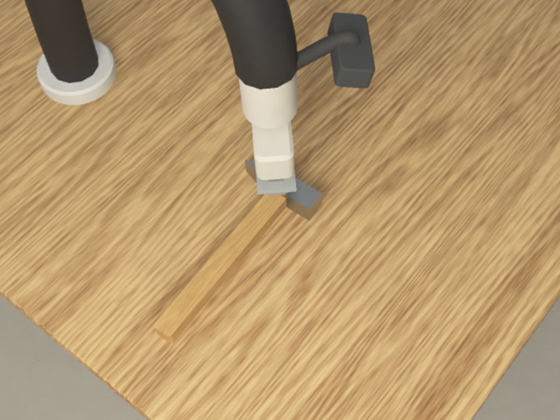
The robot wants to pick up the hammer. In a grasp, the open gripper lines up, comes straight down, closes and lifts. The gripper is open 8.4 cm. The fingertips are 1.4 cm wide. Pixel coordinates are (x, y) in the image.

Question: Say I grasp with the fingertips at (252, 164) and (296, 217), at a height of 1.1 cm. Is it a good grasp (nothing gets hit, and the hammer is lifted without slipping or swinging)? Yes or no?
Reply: No
